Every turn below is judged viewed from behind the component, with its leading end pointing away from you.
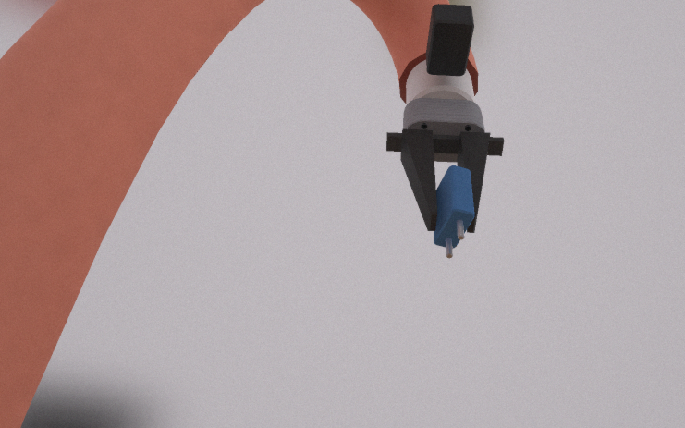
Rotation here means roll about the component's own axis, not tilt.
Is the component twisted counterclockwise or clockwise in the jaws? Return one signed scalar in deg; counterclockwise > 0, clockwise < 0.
17
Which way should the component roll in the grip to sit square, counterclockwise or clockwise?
Clockwise
